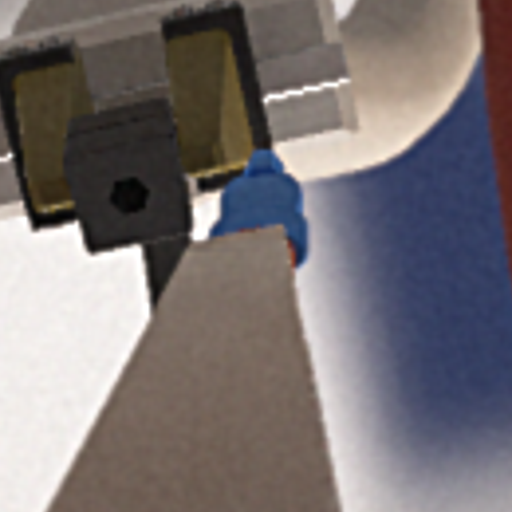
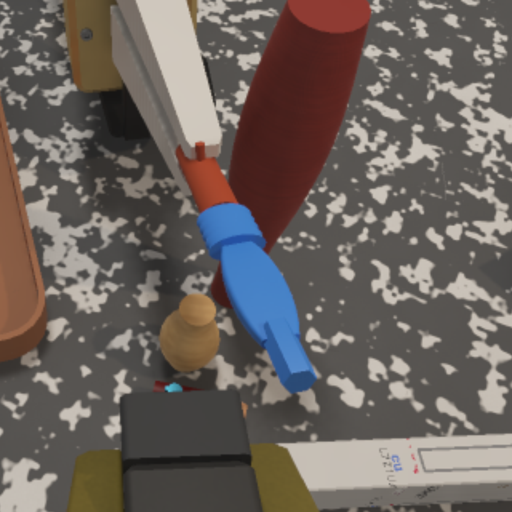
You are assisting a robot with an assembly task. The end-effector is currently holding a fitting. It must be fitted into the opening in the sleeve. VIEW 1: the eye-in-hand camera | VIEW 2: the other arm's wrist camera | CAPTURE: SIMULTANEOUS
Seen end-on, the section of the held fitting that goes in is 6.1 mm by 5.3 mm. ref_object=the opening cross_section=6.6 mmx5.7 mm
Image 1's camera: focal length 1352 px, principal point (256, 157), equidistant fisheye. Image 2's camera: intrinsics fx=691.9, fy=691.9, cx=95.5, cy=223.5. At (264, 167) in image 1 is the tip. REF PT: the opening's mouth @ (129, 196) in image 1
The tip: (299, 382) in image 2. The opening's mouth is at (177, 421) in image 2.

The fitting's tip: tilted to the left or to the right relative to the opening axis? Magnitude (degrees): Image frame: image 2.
Right, 7.0°
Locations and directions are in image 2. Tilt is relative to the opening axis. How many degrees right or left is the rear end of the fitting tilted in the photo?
7.0° left.
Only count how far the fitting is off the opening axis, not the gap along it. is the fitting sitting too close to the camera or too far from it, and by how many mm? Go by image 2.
too far from the camera, 6.5 mm
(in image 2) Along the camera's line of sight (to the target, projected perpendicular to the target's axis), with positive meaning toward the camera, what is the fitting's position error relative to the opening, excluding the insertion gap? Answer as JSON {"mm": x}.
{"mm": -6.5}
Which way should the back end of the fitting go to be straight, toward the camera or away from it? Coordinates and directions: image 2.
Toward the camera, by 6.0°.
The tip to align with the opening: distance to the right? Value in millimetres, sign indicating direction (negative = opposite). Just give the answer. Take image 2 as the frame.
-20.3
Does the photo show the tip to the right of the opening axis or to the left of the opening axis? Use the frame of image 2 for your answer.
Right
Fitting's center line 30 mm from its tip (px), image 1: (259, 215)
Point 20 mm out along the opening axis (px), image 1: (130, 242)
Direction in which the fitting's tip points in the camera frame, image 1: [0.03, -0.20, 0.98]
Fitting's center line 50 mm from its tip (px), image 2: (222, 215)
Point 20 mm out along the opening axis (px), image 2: (165, 321)
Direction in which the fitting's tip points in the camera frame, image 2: [0.11, 0.56, -0.82]
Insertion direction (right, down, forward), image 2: [0.02, 0.67, -0.74]
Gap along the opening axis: 7.9 mm
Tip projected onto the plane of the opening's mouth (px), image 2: (311, 424)
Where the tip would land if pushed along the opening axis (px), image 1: (259, 151)
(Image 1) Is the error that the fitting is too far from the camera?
No
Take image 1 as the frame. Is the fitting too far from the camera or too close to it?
Too close to the camera, by 3.6 mm.
